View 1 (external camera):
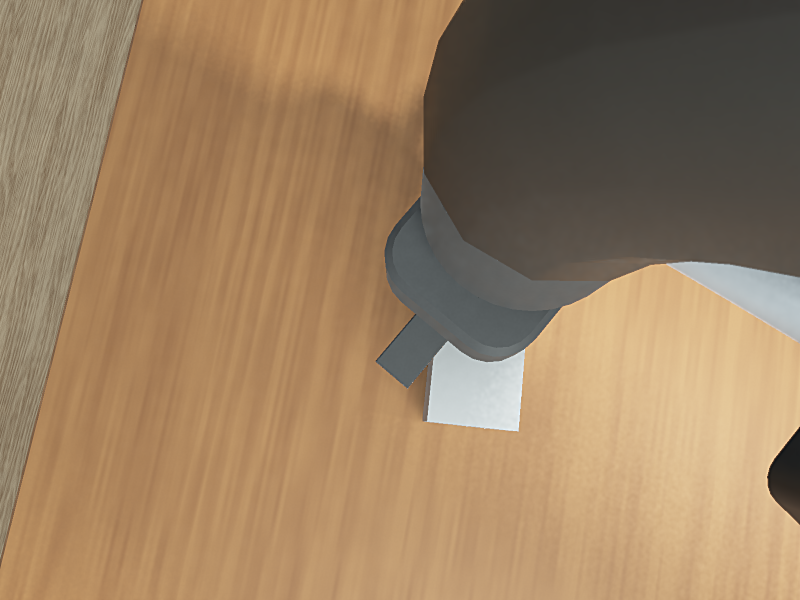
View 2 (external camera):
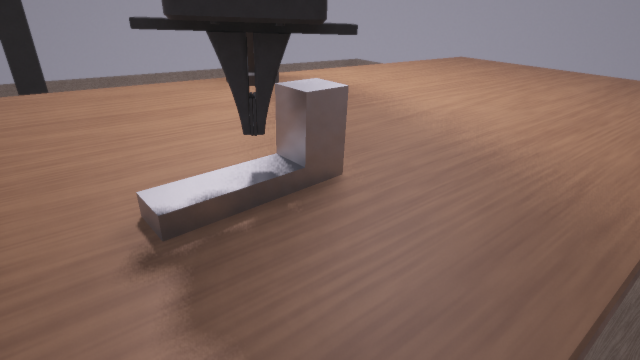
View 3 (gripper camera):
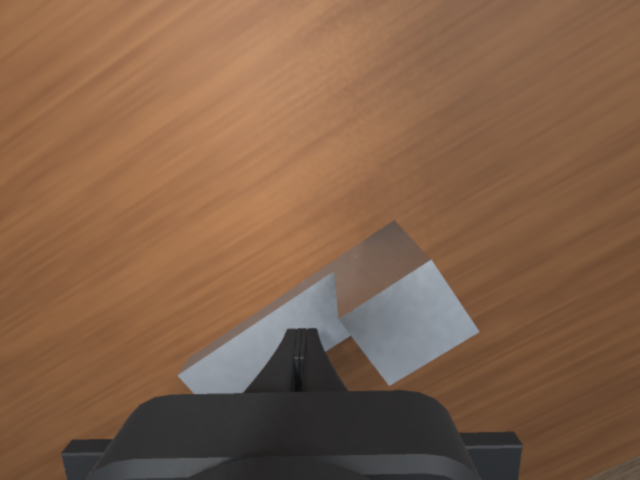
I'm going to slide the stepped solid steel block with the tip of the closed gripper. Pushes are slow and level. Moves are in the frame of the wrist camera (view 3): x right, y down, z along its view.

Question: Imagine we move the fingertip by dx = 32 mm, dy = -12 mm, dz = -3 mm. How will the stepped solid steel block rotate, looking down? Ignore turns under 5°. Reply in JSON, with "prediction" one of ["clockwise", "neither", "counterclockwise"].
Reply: {"prediction": "neither"}

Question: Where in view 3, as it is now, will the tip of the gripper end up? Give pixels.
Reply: (374, 319)

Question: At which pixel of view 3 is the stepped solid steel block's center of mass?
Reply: (341, 311)
